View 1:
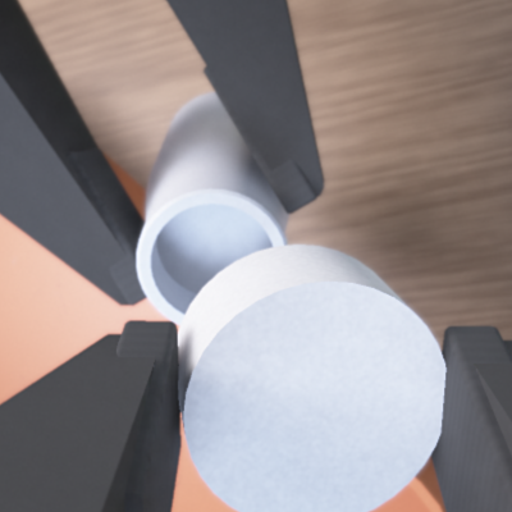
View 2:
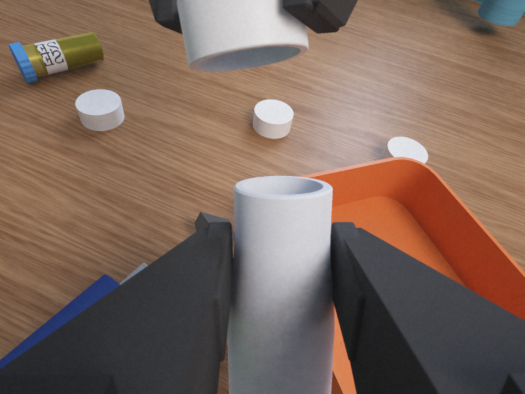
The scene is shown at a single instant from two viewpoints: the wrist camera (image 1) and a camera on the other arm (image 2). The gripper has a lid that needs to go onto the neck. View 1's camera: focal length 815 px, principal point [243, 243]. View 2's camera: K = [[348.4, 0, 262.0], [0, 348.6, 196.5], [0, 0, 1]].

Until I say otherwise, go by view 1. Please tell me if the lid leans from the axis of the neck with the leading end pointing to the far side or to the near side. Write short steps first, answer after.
Leading end at [291, 357]
10 mm back along its center line: [308, 390]
If it were straight, that would be at [296, 393]
The difference has a component of 2.9 px to the near side
At about 7.19 px/mm, that's 2.9 / 7.19 = 0.4 mm
Its tail end leans asin(0.4 / 10) = 2° that way, so its leading end points to the far side
=> far side

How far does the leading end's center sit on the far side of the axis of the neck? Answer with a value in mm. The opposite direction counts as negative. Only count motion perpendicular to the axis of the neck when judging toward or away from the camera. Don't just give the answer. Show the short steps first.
View 1: leading end at [291, 357], neck at [213, 264]
View 2: leading end at [248, 60], neck at [282, 184]
Let g be the gap along the axis, d the offset away from view 1's camera, and s the offset to the right in view 1
s ≈ 11.4 mm
In view 1 it looks 11.7 mm out along the axis: 0.35 g + 0.93 d - 0.11 s = 11.7
In view 2 it looks 33.0 mm out along the axis: 0.98 g + 0.19 d + 0.1 s = 33.0
Solving: g = 32.2 mm, d = 1.8 mm
=> 1.8
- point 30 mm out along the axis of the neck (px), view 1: [207, 340]
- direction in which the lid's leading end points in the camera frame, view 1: [-0.16, -0.28, 0.95]
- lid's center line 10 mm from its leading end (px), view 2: [242, 19]
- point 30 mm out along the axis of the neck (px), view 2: [284, 66]
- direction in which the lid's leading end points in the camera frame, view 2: [0.15, 0.97, 0.21]
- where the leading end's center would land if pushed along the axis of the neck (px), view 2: [249, 179]
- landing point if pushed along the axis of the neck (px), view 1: [279, 271]
